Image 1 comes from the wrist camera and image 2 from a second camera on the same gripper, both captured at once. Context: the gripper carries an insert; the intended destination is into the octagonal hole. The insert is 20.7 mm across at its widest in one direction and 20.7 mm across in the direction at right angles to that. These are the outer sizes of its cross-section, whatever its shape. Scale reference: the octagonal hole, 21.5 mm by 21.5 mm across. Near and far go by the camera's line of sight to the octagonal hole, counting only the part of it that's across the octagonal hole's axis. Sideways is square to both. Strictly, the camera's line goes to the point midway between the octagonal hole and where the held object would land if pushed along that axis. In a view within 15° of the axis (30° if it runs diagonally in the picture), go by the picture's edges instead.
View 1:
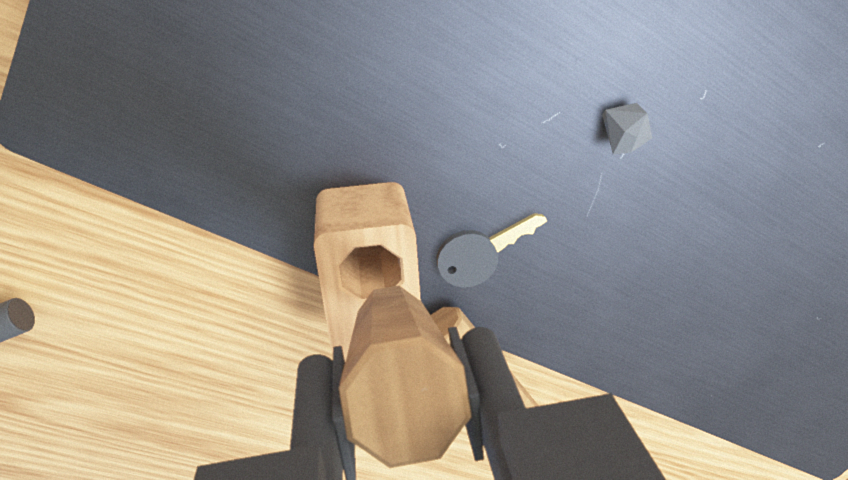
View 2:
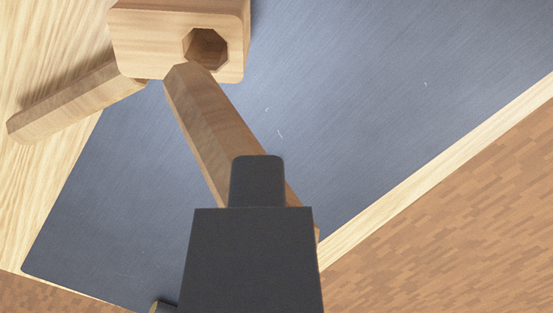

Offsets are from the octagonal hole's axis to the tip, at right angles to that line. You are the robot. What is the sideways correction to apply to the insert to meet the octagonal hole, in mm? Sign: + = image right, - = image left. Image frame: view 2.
+2.1 mm
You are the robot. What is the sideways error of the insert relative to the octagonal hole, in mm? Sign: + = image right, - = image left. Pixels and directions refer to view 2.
-2.1 mm
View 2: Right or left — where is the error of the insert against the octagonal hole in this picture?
Left
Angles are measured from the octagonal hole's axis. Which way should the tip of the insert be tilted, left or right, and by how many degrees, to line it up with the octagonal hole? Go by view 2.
Right, 25 degrees
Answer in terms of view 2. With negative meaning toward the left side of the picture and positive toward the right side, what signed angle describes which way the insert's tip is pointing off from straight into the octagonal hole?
-25°
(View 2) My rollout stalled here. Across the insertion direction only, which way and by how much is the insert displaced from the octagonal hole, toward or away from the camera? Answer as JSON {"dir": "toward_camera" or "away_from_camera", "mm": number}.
{"dir": "away_from_camera", "mm": 6.4}
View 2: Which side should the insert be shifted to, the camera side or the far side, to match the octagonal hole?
The camera side, 6.4 mm.
